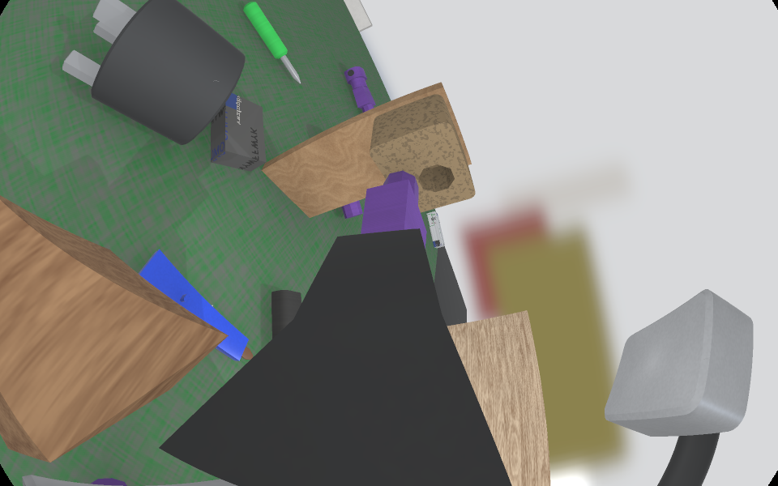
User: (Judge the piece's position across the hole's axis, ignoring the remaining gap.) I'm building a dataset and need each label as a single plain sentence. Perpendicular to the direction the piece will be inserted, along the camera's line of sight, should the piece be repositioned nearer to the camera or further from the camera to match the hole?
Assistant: It should be repositioned further from the camera.

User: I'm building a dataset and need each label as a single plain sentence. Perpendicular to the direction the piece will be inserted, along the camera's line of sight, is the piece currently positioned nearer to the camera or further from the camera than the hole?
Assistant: It is positioned nearer to the camera.

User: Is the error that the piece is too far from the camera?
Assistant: No

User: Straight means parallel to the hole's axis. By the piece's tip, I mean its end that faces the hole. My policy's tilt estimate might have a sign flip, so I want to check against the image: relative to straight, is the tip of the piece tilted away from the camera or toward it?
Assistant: The tip is tilted away from the camera.

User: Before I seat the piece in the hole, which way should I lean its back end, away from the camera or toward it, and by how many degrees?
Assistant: Away from the camera, by 8 degrees.

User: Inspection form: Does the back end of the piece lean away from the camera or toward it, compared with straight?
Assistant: The back end leans 8° toward the camera.

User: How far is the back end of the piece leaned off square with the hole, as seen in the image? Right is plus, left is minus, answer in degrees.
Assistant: -3°

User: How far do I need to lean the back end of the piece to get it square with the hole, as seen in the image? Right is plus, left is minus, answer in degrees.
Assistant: 3°

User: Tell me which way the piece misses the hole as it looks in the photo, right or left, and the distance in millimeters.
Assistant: Left, 14 millimeters
